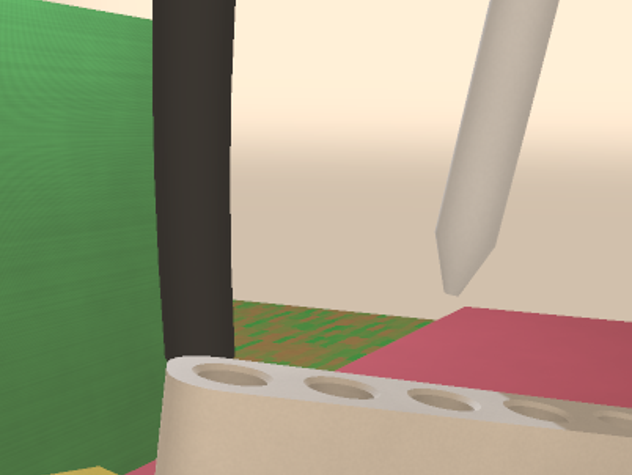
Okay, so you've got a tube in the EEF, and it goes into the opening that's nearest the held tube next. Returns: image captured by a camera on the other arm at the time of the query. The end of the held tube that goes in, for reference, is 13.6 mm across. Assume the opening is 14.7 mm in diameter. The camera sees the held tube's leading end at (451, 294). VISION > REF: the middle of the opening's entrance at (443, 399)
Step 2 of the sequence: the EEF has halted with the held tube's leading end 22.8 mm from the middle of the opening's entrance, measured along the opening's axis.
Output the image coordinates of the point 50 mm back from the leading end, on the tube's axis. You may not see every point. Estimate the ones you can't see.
(510, 55)
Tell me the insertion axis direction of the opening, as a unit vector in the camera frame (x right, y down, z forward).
[-0.18, 0.94, 0.30]
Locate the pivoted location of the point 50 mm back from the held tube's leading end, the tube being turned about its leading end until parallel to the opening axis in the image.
(499, 53)
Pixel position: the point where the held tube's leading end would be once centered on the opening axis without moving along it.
(464, 299)
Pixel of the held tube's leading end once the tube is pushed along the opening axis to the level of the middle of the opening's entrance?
(431, 392)
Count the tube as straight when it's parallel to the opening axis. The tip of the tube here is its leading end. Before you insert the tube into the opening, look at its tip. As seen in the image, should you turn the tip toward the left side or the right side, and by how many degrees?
The right side, 3 degrees
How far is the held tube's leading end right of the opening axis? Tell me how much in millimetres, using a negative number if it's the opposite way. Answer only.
-3
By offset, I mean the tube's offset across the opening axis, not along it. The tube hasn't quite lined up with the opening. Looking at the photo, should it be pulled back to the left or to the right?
It should be pulled back to the right.
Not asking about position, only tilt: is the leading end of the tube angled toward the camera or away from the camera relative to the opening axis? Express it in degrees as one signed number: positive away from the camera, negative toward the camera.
1
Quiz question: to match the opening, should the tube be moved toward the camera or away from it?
Toward it
